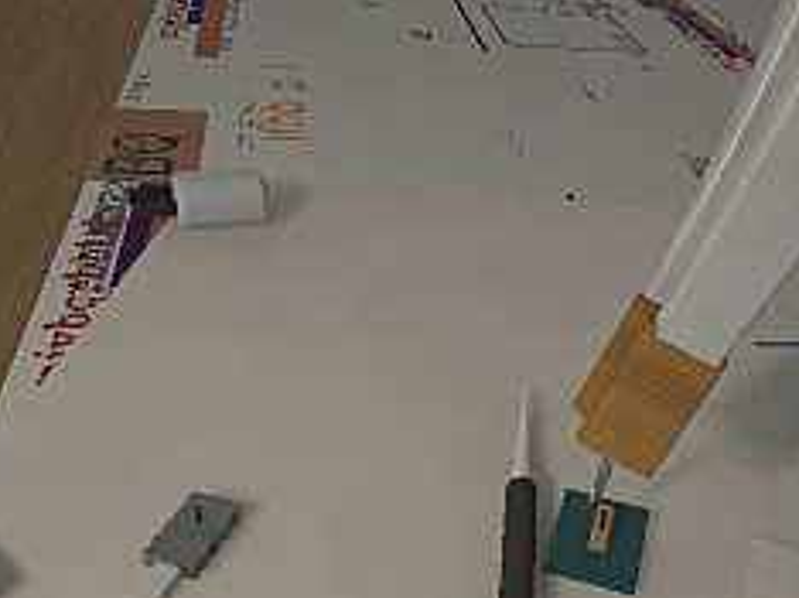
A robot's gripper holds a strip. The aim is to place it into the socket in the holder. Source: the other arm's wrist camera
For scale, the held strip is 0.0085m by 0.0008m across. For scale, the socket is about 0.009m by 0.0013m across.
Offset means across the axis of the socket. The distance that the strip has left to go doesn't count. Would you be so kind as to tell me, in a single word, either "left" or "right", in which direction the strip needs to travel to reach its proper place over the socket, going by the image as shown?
right

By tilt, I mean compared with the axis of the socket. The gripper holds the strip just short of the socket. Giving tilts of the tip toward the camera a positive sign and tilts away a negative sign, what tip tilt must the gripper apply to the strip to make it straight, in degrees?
+21°

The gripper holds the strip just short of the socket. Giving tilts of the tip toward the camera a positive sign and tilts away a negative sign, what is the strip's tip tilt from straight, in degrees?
-21°

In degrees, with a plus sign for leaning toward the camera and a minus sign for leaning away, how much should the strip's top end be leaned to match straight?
-21°

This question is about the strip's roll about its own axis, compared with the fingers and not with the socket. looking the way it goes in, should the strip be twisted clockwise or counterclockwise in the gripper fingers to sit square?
counterclockwise

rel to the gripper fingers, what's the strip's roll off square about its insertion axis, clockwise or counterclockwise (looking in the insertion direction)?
clockwise

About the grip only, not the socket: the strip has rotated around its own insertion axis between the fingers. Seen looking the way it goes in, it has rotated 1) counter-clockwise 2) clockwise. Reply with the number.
2
